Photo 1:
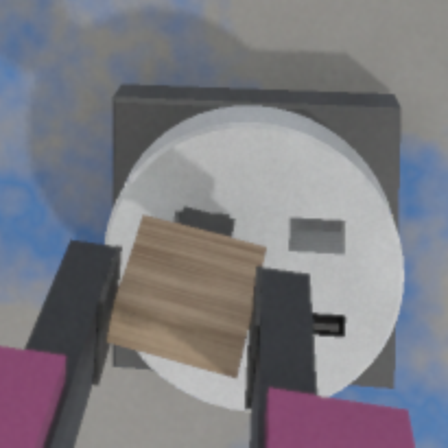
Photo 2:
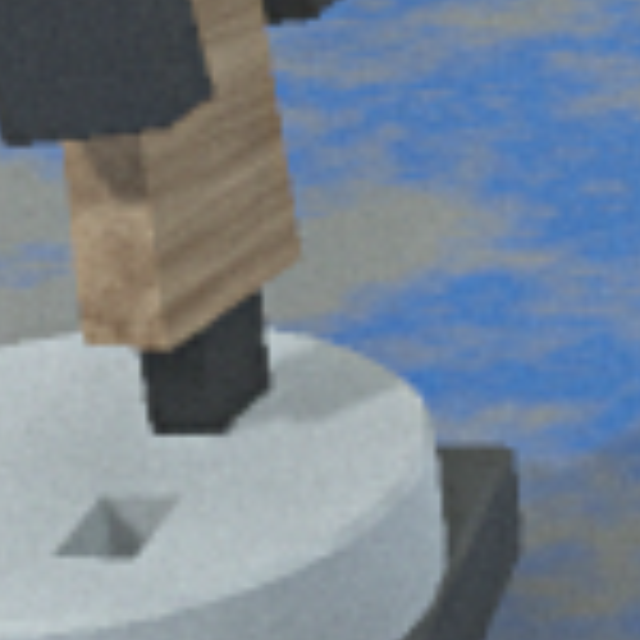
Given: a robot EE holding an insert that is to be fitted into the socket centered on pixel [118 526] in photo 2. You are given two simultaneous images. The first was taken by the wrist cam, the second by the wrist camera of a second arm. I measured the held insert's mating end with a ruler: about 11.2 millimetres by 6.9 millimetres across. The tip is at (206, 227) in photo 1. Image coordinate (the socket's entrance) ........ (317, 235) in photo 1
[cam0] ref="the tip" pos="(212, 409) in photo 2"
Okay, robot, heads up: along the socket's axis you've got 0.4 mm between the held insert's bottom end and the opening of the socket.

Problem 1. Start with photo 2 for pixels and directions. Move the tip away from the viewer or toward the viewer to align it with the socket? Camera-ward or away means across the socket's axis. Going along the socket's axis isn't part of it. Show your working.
Photo 2: tip at (212, 409), socket at (118, 526)
Photo 1: tip at (206, 227), socket at (317, 235)
Let g be the gap along the axis, d the offset away from photo 2's camera, and s the offset to the right in photo 2
s ≈ 9.7 mm
In photo 2 it looks 9.3 mm out along the axis: 0.9 g + 0.43 d - 0.01 s = 9.3
In photo 1 it looks -23.0 mm across the axis (right is positive): -0.96 d - 0.29 s = -23.0
Solving: g = 0.4 mm, d = 21.0 mm
So: Toward
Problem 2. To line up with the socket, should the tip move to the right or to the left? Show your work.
Tip at (212, 409), socket at (118, 526)
Gap along the axis ≈ 0.4 mm
Pushed straight in, it lands at (212, 413)
Its miss has a component of 109.9 px to the right
Scale that way ≈ 11.27 px/mm
Offset = 109.9 / 11.27 = 9.8 mm
So: Left
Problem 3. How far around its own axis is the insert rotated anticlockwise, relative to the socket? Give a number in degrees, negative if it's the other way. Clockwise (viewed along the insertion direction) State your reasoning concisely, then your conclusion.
Across its tip, its midline runs from (181, 407) to (242, 412)
Matched to the socket, that would run from (179, 409) to (245, 410)
So it's rolled about 11° clockwise
So: -11
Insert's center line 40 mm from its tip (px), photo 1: (178, 328)
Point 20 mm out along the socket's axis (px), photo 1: (321, 281)
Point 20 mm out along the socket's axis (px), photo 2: (83, 308)
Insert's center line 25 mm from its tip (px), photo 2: (178, 153)
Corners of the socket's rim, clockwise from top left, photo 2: (102, 494), (181, 496), (135, 559), (51, 556)
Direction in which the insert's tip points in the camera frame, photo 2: [0.08, 0.93, 0.36]
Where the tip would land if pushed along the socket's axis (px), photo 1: (206, 226)
